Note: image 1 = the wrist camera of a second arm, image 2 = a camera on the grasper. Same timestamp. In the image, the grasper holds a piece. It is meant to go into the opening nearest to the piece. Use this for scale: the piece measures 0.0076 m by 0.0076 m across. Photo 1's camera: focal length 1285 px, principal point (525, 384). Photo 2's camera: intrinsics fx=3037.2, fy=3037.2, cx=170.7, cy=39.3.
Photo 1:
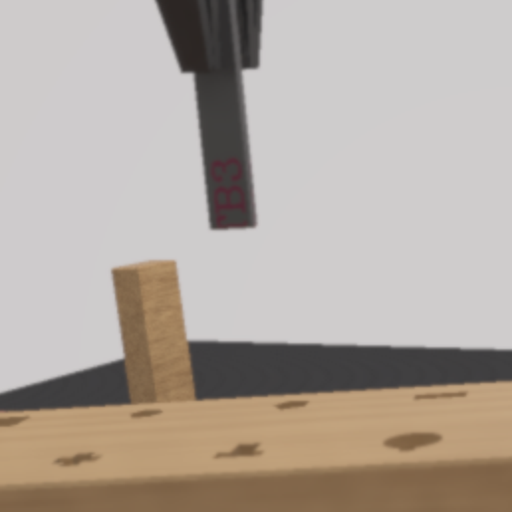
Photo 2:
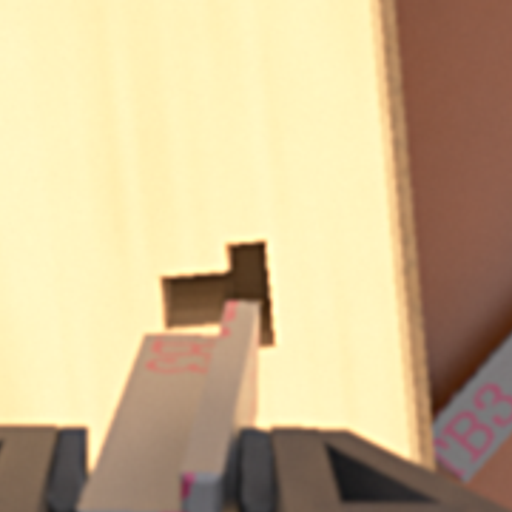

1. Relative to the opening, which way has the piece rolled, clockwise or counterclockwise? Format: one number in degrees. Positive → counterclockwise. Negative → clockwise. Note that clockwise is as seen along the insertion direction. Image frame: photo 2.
-6.0
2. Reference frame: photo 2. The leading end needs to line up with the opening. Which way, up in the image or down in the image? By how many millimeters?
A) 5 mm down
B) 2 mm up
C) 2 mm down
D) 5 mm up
A
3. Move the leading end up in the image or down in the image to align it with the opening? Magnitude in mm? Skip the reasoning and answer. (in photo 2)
Down, 5 mm
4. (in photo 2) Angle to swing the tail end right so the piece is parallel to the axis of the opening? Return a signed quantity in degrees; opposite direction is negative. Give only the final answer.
+2.6
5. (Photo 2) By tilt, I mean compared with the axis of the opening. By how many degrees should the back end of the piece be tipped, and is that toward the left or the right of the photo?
2.6°, toward the right.
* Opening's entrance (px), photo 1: (242, 450)
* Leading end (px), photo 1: (240, 228)
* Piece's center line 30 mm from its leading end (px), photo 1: (221, 46)
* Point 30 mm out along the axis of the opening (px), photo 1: (220, 281)
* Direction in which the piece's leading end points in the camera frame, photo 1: [0.06, 0.98, 0.17]
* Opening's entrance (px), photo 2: (217, 298)
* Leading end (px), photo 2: (201, 356)
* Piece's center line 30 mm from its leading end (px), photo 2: (167, 475)
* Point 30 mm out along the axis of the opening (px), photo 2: (211, 390)
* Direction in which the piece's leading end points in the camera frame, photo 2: [0.07, -0.12, 0.99]
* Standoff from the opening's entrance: 39 mm
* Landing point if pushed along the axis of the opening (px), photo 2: (210, 242)
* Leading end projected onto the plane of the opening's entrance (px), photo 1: (268, 448)
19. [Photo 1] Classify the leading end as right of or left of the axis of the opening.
Right
